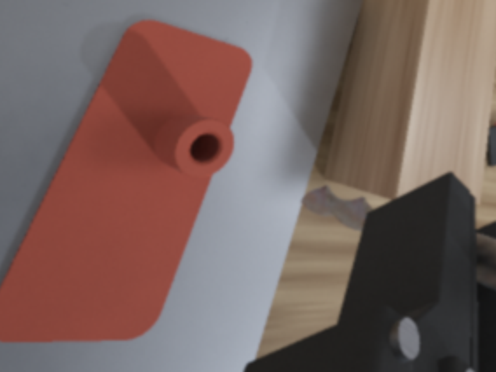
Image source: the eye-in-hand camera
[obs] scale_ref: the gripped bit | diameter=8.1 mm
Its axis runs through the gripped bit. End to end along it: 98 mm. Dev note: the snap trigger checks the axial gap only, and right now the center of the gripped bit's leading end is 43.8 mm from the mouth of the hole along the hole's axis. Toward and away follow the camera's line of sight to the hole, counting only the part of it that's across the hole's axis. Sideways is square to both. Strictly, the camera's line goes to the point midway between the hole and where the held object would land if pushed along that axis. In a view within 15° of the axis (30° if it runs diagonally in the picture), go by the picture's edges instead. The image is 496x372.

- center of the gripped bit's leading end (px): (313, 196)
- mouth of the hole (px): (205, 147)
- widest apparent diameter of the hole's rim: 32 px
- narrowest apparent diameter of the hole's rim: 26 px
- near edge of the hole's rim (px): (192, 143)
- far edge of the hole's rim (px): (218, 152)
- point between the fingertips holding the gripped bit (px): (443, 227)
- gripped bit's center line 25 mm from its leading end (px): (355, 211)
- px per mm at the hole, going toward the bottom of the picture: 3.3
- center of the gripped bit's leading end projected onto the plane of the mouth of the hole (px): (258, 175)
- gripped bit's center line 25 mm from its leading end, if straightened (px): (355, 211)
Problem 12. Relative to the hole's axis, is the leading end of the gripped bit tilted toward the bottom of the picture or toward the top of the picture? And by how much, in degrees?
0°
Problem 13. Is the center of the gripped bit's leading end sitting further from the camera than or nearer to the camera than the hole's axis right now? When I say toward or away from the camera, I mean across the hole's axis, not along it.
further
